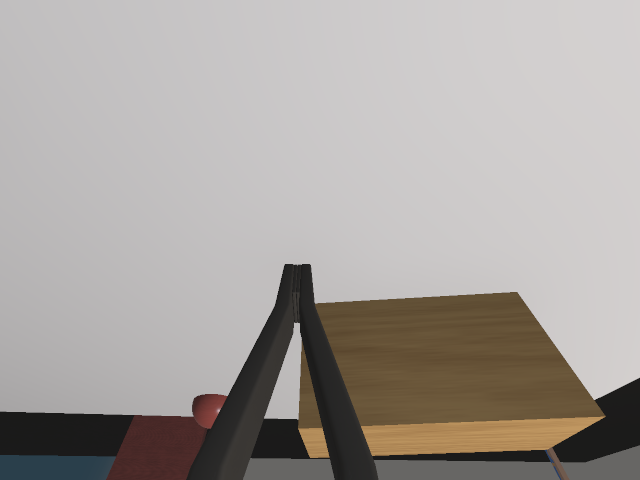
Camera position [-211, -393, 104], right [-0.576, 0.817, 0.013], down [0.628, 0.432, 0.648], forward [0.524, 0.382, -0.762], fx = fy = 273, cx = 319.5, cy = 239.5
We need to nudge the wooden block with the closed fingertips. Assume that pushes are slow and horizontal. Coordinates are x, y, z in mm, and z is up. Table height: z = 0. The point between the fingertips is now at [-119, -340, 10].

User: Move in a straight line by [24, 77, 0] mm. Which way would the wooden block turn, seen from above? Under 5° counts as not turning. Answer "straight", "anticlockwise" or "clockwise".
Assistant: anticlockwise

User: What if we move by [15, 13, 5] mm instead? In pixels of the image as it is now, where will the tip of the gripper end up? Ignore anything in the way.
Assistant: [304, 311]
